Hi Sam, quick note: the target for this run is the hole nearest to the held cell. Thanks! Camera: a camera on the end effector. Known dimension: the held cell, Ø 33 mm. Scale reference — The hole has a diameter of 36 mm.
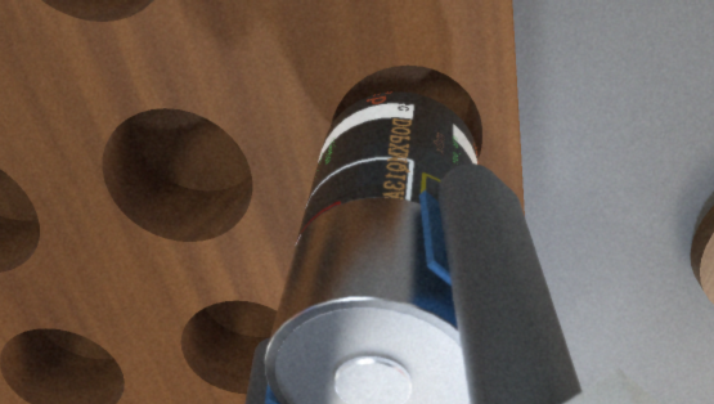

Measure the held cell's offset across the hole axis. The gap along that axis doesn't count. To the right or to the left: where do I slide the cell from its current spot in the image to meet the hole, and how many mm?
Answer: To the right, 1.8 mm
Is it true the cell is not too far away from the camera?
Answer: Yes
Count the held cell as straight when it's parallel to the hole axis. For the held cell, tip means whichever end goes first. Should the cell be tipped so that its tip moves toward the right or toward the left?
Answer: Its tip should move toward the left.
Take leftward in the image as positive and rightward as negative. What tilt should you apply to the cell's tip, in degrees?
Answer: 6°
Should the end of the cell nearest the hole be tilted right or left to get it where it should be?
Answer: left
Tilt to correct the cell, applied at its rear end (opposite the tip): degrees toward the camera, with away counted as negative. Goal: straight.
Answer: 4°
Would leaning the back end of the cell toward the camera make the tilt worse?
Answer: No
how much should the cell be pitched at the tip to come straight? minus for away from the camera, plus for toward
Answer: -4°
